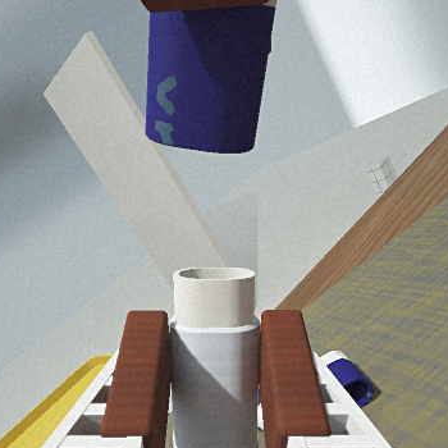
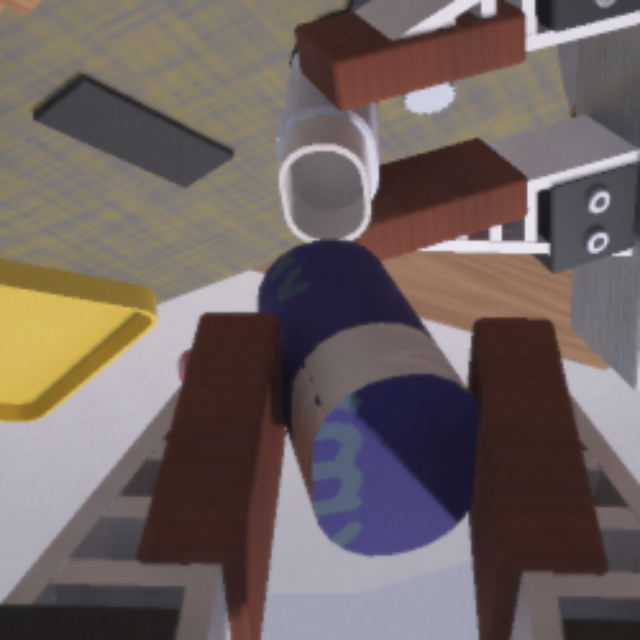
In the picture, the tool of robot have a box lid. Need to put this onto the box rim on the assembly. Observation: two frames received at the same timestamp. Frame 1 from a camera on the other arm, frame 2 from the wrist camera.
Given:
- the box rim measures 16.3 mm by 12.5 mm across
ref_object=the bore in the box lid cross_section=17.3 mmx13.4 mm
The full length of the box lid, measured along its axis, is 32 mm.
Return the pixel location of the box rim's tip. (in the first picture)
(214, 273)
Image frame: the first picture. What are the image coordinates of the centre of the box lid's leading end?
(200, 140)
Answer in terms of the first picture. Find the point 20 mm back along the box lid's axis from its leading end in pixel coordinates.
(212, 15)
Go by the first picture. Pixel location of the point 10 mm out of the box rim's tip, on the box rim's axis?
(213, 222)
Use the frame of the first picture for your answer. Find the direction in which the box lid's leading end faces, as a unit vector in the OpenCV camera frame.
[-0.11, 0.85, 0.52]
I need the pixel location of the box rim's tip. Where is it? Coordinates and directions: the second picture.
(325, 196)
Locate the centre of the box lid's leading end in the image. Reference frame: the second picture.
(324, 315)
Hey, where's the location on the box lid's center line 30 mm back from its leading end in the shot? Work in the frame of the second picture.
(393, 456)
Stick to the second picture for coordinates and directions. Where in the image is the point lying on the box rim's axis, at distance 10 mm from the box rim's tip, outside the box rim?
(322, 233)
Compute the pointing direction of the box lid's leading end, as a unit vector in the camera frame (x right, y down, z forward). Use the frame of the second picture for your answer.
[-0.25, -0.44, 0.86]
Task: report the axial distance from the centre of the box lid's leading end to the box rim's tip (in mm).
25.2 mm
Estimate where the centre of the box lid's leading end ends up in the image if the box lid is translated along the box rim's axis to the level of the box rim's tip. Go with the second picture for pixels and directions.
(331, 211)
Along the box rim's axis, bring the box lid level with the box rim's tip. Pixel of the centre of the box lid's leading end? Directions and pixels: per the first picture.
(201, 273)
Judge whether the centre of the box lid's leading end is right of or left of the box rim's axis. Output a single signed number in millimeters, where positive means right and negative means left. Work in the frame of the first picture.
-2.5
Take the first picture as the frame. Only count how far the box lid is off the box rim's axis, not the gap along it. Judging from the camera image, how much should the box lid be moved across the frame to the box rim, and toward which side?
2.5 mm toward the right
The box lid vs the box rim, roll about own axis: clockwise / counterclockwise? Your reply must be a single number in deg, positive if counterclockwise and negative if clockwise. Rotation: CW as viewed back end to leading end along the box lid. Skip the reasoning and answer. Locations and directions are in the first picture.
-7.1
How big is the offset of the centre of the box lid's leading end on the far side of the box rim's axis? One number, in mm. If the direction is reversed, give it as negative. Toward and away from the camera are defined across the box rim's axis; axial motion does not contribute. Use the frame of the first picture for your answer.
-0.4
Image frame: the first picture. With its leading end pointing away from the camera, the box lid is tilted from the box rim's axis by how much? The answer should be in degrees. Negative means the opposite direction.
16.1
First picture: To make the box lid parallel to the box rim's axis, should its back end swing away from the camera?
Yes
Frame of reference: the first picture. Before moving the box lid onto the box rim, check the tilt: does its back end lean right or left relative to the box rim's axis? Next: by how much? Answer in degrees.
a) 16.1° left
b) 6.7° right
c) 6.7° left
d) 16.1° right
b
